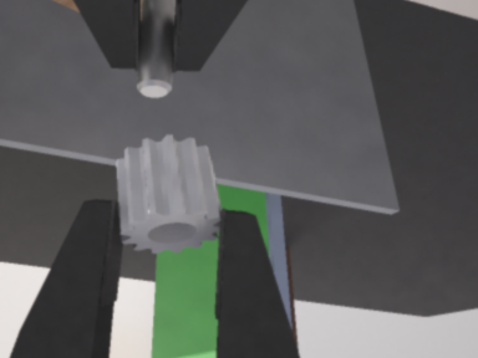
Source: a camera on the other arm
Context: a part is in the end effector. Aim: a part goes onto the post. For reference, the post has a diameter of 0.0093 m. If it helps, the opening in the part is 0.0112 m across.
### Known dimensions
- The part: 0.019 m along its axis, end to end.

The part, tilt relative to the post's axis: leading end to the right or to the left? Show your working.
Leading end at (163,162)
10 mm back along its center line: (168,198)
If it were straight, that would be at (162,202)
The difference has a component of 5.6 px to the right
At about 4.21 px/mm, that's 5.6 / 4.21 = 1.3 mm
Its tail end leans asin(1.3 / 10) = 7° that way, so its leading end points to the left
Final answer: Left
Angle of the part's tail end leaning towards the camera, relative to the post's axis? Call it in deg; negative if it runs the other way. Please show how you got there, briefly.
Leading end at (163,162)
10 mm back along its center line: (168,198)
If it were straight, that would be at (162,202)
The difference has a component of 2.4 px nearer to the camera
At about 0.94 px/mm, that's 2.4 / 0.94 = 2.6 mm
Its tail end leans asin(2.6 / 10) = 15° that way, so its leading end points further from the camera
Final answer: 15
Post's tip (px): (154,91)
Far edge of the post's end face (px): (153,97)
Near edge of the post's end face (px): (154,85)
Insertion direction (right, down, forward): [0.05, -0.94, 0.34]
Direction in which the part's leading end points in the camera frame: [-0.08, -0.81, 0.58]
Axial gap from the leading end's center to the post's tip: 19.7 mm
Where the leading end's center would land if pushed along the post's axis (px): (166,91)
